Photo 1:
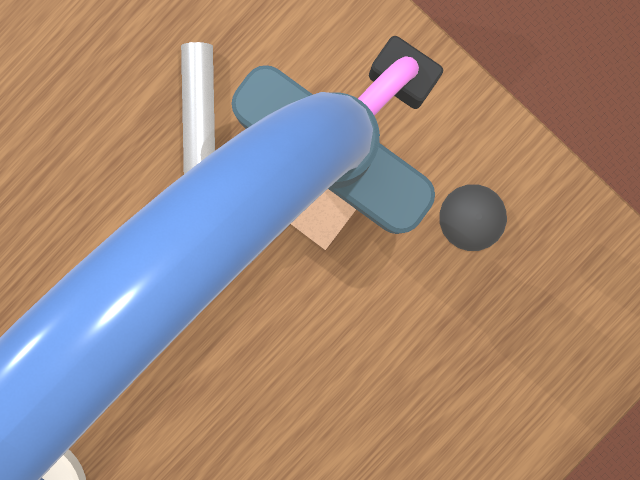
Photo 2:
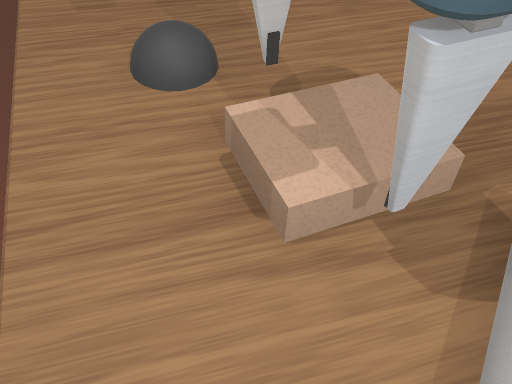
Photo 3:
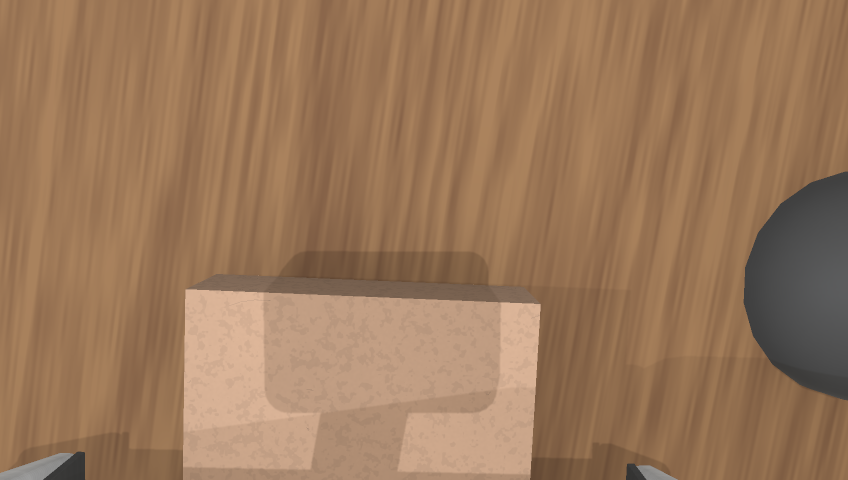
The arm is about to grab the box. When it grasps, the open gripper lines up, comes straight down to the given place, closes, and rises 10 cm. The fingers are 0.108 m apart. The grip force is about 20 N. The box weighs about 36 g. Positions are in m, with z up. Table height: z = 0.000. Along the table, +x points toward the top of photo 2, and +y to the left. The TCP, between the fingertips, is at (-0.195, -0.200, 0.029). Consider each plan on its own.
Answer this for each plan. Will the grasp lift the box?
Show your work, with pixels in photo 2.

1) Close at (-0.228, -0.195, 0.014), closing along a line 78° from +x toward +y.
Open fingertips: (192, 177) and (439, 220)
Their height above the table: 0.014 m
Way in: clear.
The fingers overlap it by 0.009 m from their tips.
They meet a corner or a slope.
That's too steep for friction to hold.
Answer: No

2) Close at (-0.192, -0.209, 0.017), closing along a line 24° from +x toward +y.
Open fingertips: (287, 81) and (403, 217)
Their height above the table: 0.017 m
Way in: clear.
The fingers overlap it by 0.006 m from their tips.
Width at the pads: 0.072 m
Once gripped, the pads press on it head-on.
Weight: about 36 g
Center of mass: (336, 148), 0.001 m horizontally from the middle of where it's gripped
The pads can hold that.
Answer: Yes
